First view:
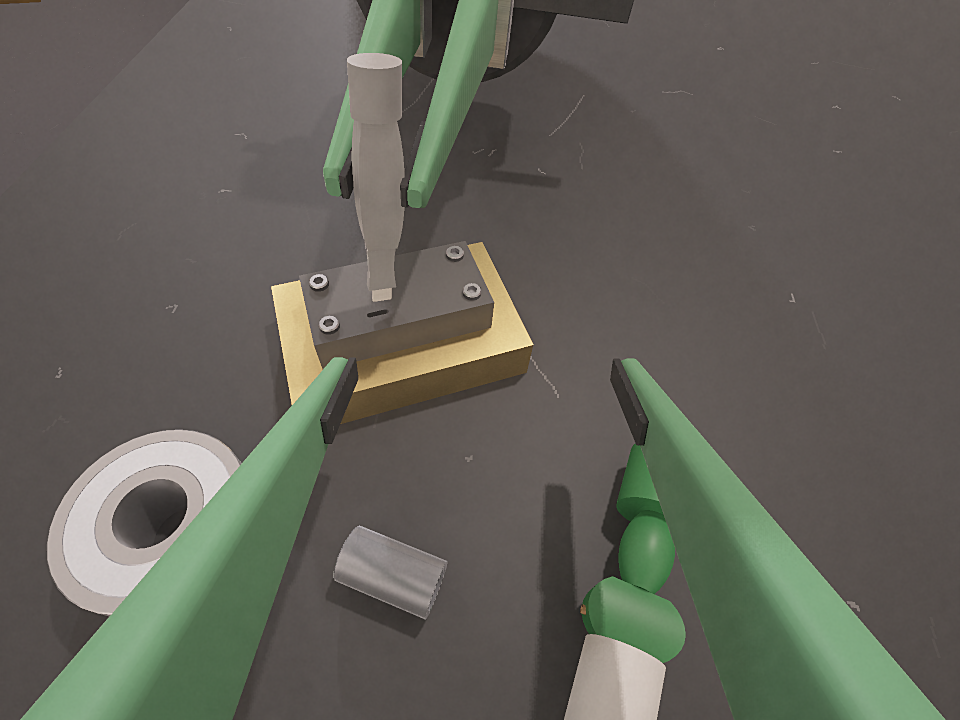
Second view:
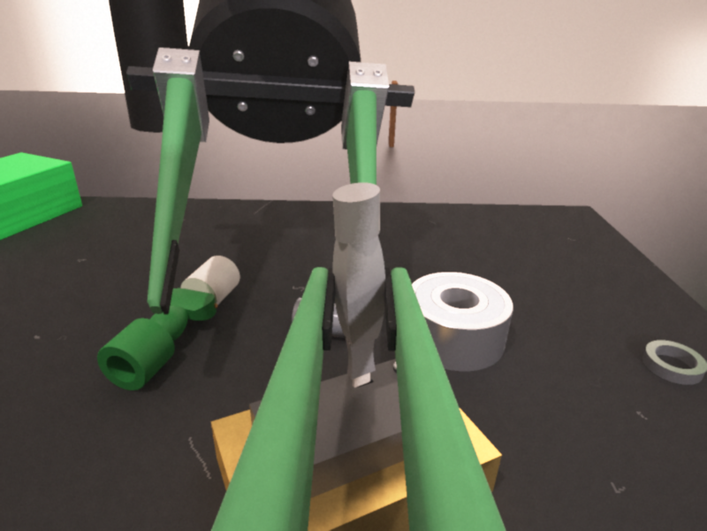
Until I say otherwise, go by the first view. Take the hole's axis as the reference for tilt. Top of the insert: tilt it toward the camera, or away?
Toward
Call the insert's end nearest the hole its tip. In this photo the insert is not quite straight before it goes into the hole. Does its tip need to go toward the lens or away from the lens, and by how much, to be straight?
Away from the lens, 6.3°
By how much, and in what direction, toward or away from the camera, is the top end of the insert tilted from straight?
6.3° away from the camera
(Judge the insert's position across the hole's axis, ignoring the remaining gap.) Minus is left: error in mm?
1.9 mm
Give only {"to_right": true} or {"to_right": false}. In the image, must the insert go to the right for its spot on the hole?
{"to_right": false}
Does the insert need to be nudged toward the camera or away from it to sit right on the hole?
Toward it
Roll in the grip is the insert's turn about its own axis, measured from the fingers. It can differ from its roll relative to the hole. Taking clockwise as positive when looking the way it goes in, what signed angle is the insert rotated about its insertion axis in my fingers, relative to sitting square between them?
-26.5°
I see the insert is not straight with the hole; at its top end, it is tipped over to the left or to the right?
It is tipped to the right.
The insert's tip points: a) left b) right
a
